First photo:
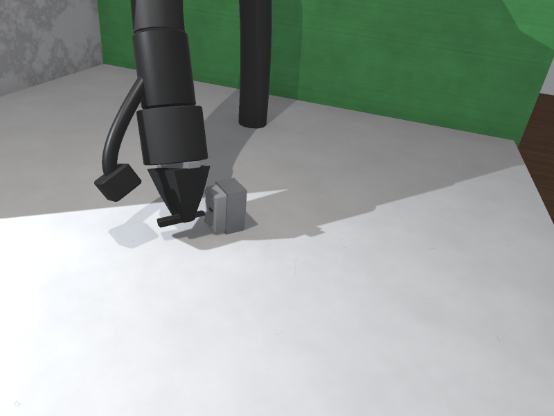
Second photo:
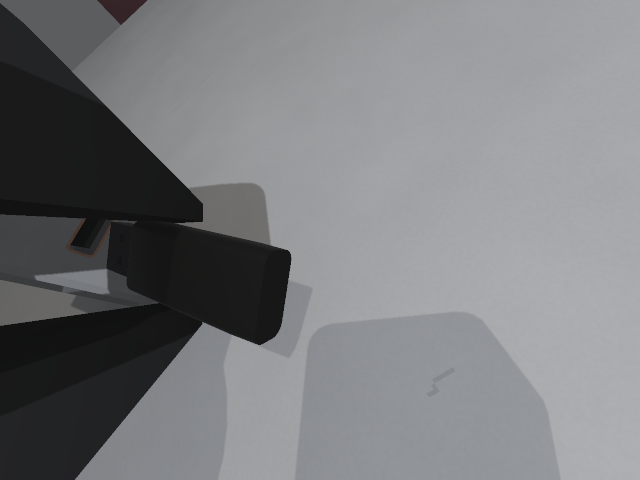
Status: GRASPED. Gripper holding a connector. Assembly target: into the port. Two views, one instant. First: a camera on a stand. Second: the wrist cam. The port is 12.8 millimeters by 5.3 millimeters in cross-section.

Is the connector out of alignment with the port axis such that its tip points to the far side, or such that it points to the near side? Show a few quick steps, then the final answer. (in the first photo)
If it were straight, the connector would be seen about 70° from end-on
It's seen about 77° from end-on
Its tail end leans 77 - 70 = 7° to the far side, so its tip points to the near side
Final answer: Near side

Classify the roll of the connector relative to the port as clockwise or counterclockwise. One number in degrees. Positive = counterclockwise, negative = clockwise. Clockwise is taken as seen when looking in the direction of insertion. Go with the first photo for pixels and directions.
+24

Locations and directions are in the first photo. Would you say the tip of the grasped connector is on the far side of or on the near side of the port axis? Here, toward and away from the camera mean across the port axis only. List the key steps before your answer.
The first photo: tip at (203, 212), port at (210, 209)
The second photo: tip at (118, 245), port at (93, 229)
Let g be the gap along the axis, d the offset away from the first photo's camera, and s the offset downward in the first photo
s ≈ 1.9 mm
In the first photo it looks 7.7 mm out along the axis: 0.94 g + 0.35 d = 7.7
In the second photo it looks 3.4 mm across the axis (down is positive): 0.97 d - 0.25 s = 3.4
Solving: g = 6.7 mm, d = 4.0 mm
Final answer: Far side
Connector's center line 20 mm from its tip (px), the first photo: (185, 216)
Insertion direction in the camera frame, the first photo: [0.85, -0.19, 0.49]
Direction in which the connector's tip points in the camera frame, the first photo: [0.90, -0.22, 0.39]
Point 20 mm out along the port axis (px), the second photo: (136, 233)
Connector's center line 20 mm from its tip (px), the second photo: (167, 261)
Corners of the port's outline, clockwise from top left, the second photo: (95, 202), (116, 212), (92, 256), (68, 248)
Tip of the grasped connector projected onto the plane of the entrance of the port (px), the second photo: (105, 243)
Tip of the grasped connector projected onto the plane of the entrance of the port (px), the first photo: (209, 211)

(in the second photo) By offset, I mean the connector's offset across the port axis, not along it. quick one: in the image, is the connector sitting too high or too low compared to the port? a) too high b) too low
b

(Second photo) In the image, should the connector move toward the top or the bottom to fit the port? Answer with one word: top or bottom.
top

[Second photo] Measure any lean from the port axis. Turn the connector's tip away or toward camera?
away

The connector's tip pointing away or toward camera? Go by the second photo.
toward
